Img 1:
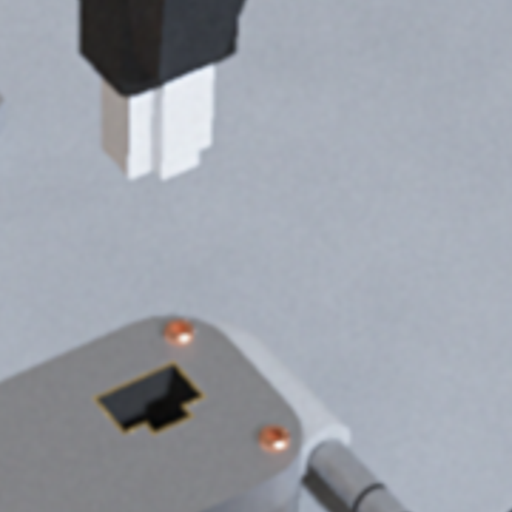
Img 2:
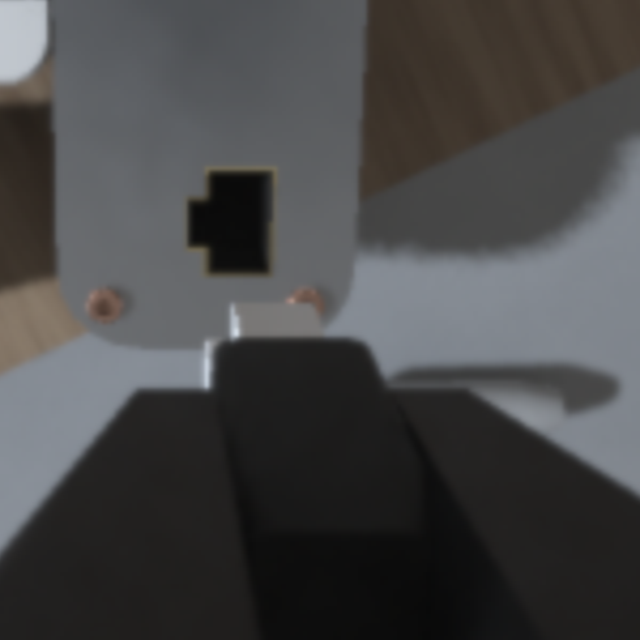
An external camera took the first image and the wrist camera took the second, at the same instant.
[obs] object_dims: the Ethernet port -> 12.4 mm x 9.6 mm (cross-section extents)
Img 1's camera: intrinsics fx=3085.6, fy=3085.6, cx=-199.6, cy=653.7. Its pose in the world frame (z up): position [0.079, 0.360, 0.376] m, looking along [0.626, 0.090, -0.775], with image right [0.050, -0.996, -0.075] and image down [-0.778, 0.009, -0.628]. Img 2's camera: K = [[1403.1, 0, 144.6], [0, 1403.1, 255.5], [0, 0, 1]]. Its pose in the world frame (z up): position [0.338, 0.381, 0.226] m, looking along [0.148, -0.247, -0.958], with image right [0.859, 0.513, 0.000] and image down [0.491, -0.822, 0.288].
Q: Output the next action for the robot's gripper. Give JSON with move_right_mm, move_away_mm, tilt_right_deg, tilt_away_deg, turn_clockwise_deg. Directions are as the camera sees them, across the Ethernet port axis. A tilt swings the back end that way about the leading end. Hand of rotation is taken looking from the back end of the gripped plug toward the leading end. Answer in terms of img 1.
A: {"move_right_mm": -0.3, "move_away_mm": 0.1, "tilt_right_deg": 0, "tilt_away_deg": 0, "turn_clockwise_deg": 0}
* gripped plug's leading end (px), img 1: (155, 147)
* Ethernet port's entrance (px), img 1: (149, 397)
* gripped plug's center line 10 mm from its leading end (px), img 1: (156, 85)
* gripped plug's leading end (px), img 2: (271, 367)
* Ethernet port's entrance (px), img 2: (239, 223)
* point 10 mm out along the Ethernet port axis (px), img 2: (245, 248)
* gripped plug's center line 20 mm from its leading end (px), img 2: (295, 471)
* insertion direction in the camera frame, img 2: [0.00, -0.29, 0.96]
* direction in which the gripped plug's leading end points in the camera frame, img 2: [0.00, -0.29, 0.96]
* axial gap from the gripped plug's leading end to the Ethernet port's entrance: 44.7 mm
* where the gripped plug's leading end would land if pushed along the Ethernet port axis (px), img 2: (237, 224)
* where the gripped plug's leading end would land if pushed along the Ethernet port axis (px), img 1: (151, 398)
